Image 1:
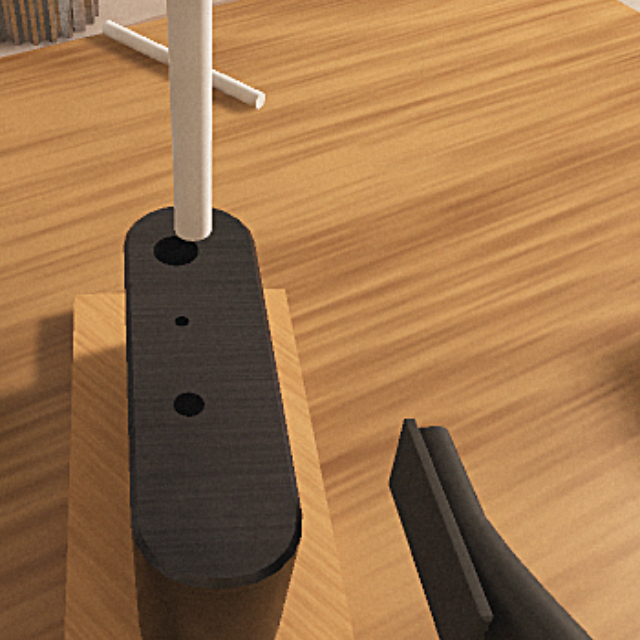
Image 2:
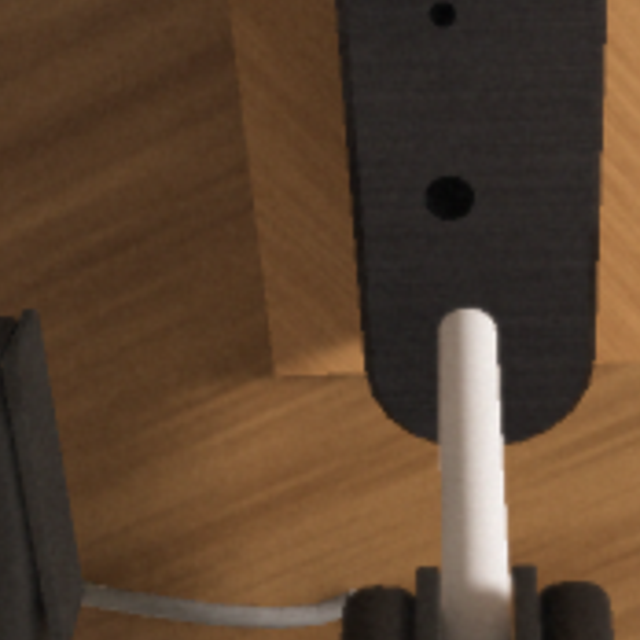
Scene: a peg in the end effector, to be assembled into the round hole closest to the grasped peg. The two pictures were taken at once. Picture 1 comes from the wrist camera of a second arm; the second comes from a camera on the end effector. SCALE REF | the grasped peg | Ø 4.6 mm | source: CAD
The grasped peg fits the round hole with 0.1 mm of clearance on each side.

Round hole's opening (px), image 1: (188, 404)
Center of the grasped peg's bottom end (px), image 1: (193, 229)
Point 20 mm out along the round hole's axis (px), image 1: (191, 306)
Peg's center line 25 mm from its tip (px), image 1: (189, 26)
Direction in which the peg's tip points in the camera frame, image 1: [0.01, 0.59, 0.81]
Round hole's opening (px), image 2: (449, 198)
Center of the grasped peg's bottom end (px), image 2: (467, 332)
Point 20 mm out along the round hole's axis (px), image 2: (459, 316)
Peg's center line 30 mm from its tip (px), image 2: (475, 583)
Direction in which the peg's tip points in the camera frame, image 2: [-0.07, -0.69, 0.72]
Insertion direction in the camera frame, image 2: [-0.10, -0.69, 0.72]
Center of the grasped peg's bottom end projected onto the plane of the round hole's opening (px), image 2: (451, 156)
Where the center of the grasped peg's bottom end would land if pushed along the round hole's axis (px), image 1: (189, 382)

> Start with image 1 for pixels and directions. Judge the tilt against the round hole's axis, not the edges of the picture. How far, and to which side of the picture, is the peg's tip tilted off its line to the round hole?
2° to the right

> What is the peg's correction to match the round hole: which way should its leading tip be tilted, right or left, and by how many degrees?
Left, 2 degrees

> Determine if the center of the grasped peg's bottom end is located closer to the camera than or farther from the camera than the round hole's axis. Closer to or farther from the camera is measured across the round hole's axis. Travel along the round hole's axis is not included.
Farther

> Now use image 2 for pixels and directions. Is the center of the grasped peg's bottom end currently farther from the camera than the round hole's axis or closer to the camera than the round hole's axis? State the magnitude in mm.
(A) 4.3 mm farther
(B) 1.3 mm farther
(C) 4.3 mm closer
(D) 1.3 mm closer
C

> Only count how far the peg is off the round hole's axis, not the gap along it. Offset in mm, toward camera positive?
4.3 mm
